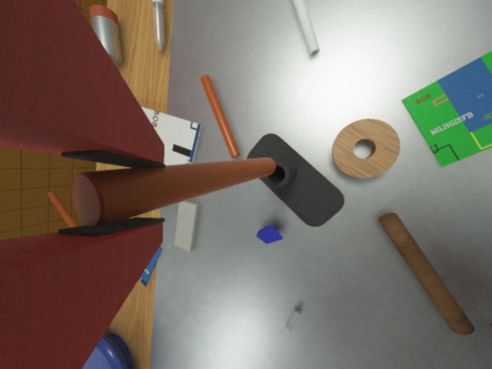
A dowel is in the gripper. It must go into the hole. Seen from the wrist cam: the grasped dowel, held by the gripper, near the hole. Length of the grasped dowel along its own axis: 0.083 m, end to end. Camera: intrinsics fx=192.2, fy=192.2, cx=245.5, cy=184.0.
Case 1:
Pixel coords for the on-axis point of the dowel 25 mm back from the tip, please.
(246, 170)
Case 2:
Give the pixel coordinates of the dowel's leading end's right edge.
(275, 166)
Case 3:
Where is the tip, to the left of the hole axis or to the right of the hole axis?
Right
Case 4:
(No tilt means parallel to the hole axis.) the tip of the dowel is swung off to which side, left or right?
right
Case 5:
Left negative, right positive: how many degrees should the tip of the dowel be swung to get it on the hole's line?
-6°
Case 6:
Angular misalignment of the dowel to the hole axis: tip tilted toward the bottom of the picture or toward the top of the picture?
Up
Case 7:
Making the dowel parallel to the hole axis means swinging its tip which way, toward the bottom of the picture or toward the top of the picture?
Down
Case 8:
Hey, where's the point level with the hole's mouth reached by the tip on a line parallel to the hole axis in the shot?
(277, 165)
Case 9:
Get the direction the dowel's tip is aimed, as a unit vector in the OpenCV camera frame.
[0.46, -0.15, 0.88]
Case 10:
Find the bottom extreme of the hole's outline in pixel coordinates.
(276, 183)
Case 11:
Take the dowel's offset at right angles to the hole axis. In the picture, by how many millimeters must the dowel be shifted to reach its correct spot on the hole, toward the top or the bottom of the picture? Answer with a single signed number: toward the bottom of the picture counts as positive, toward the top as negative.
+5.6 mm
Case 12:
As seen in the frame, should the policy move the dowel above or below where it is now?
Below
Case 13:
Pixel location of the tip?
(267, 166)
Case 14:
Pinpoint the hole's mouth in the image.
(276, 174)
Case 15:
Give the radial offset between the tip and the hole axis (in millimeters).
5.7
